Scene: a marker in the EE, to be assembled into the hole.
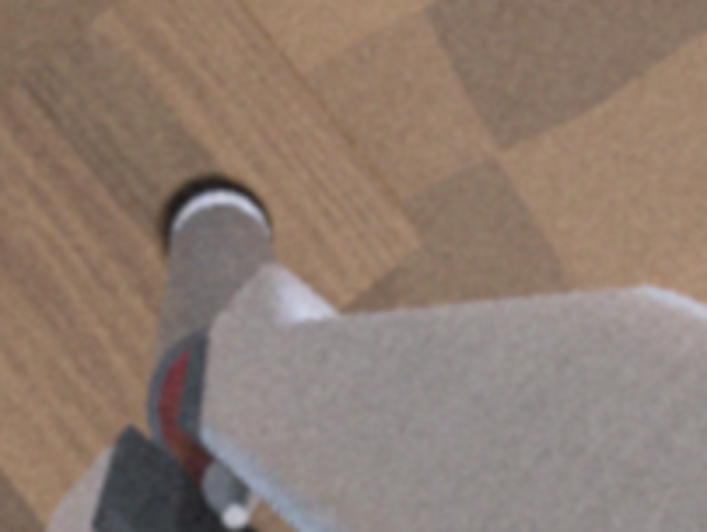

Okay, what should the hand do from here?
Move the marker 1.1 mm left and 1.1 mm toward the top of the picture. Then guide it straight in.
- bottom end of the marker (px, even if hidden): (220, 240)
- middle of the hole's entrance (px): (213, 232)
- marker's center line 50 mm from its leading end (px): (223, 293)
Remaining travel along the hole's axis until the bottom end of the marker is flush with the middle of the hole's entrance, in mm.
Hard to tell when looking along the axis: about 0 to 10 mm. A side view would help.
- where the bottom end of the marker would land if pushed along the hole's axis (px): (220, 238)
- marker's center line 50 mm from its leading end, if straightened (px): (212, 302)
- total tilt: 2 deg
